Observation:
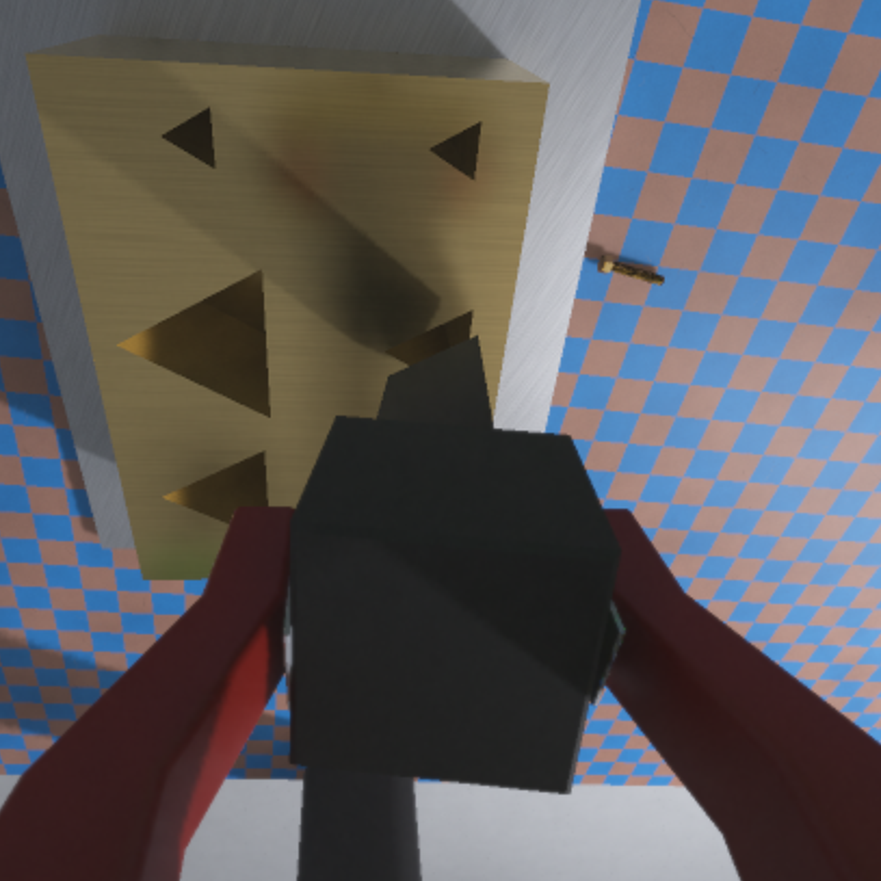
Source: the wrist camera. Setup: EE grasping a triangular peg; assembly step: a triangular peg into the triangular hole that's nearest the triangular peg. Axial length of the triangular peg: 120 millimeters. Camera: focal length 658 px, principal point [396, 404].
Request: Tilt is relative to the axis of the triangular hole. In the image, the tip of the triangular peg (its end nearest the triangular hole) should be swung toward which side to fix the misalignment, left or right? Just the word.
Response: left
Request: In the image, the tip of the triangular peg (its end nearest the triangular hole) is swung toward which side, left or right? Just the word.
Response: right
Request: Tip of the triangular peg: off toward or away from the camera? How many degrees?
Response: Away, 14°
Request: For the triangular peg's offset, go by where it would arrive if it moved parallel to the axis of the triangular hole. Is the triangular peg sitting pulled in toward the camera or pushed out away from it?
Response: Pushed out away from the camera, 3.9 mm.
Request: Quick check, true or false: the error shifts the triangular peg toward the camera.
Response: False
